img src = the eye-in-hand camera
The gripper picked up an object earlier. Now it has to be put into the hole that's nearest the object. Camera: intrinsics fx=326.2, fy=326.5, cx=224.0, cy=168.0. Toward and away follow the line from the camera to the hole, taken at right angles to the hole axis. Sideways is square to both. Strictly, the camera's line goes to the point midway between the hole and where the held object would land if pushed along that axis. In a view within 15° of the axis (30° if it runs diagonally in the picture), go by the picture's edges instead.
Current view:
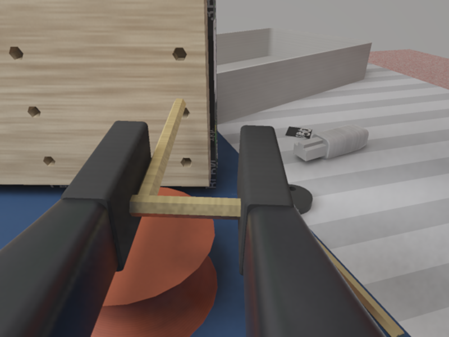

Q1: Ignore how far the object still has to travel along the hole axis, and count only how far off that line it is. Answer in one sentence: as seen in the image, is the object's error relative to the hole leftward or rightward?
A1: Its error is leftward.

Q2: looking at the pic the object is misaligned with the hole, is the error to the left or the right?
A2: to the left

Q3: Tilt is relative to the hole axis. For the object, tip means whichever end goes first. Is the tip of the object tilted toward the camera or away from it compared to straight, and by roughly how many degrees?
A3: Toward the camera, 2.1°

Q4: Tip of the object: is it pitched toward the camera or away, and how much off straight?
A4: Toward, 2.1°

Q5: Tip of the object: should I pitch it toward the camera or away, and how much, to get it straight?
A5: Away, 2.1°

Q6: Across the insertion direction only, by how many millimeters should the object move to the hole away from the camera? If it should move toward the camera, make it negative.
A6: +5.9 mm
